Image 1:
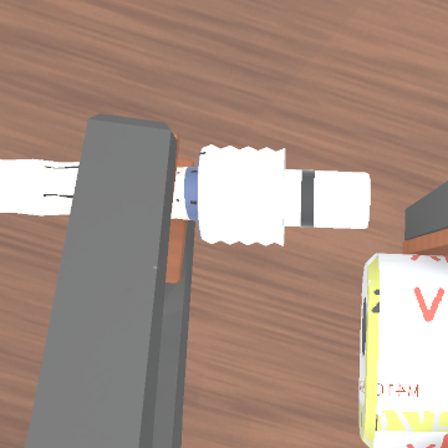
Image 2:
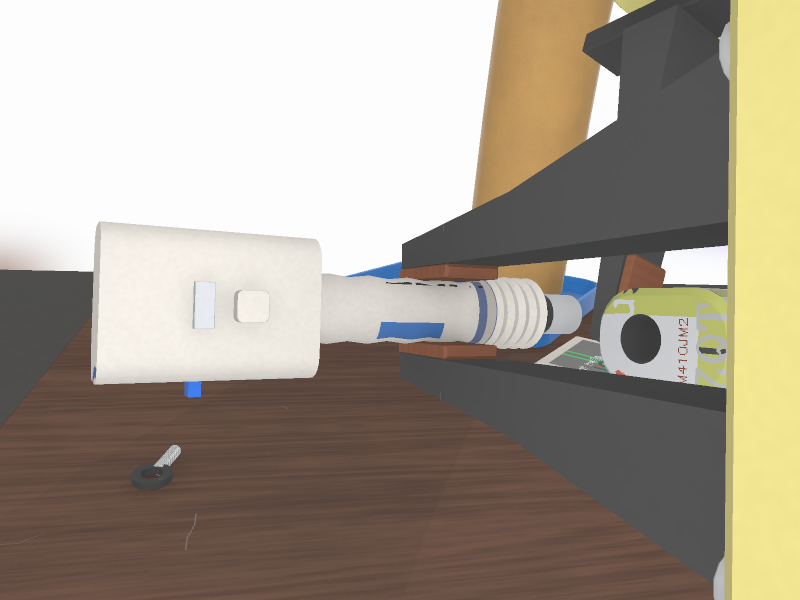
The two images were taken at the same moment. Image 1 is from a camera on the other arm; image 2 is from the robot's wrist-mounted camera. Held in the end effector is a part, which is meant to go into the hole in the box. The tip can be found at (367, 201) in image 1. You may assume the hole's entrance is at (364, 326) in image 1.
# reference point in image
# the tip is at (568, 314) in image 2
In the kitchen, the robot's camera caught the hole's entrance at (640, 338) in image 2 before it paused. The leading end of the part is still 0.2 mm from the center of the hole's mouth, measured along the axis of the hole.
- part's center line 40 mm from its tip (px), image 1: (81, 189)
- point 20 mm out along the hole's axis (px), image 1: (228, 323)
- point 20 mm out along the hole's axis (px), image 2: (556, 339)
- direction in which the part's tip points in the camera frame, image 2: [0.87, 0.03, 0.49]
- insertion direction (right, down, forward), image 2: [0.88, 0.02, 0.48]
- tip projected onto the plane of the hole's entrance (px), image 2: (569, 314)
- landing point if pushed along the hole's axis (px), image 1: (369, 201)
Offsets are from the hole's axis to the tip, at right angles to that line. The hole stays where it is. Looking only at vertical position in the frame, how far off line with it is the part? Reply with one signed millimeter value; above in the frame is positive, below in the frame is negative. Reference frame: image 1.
+18 mm
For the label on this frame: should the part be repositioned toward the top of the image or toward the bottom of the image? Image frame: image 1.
Bottom
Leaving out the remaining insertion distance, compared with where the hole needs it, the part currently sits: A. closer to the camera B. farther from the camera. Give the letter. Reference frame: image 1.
A
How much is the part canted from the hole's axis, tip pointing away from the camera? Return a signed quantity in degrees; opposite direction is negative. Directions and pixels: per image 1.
0
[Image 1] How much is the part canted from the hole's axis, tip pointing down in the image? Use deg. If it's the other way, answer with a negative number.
0
